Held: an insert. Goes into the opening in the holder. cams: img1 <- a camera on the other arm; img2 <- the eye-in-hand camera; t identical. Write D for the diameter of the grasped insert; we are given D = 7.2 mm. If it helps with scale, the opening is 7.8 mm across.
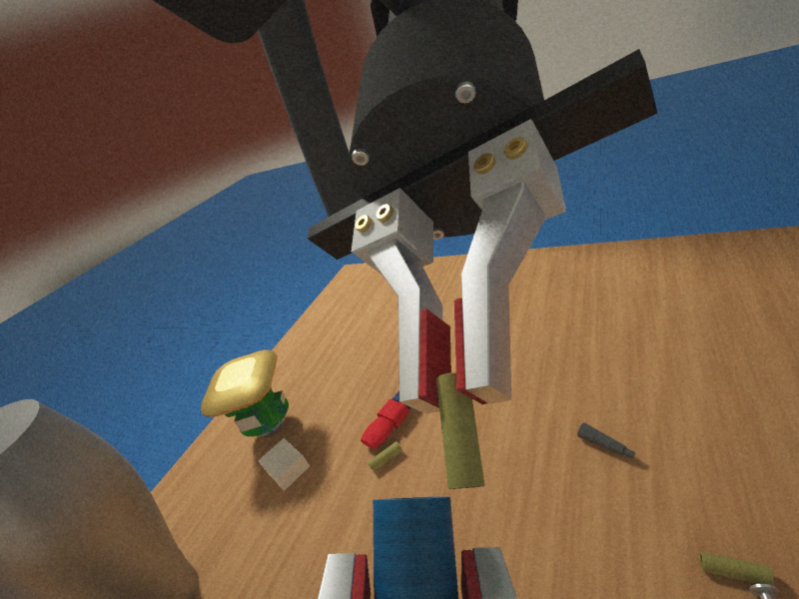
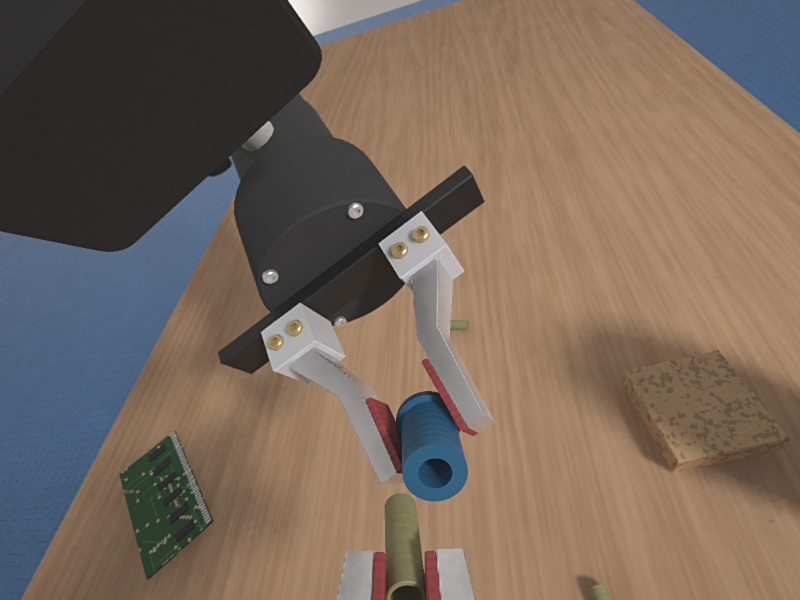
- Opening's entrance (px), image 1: (411, 498)
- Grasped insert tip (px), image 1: (466, 487)
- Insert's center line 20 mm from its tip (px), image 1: (453, 387)
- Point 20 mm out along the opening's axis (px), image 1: (406, 393)
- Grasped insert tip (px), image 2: (400, 506)
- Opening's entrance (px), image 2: (435, 473)
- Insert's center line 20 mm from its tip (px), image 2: (405, 586)
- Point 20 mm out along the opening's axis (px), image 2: (445, 544)
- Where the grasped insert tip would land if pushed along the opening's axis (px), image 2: (400, 502)
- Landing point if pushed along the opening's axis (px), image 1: (467, 495)
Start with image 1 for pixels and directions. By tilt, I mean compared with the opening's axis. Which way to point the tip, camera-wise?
Away from the camera.
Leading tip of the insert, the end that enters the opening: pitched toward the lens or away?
Toward the lens
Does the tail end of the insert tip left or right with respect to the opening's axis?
Left
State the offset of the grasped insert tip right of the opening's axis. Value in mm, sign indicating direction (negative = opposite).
10.8
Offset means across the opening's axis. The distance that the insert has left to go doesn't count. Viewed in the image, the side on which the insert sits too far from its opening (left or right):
Right
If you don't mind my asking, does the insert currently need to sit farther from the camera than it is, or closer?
closer
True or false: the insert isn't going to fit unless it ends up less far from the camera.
True
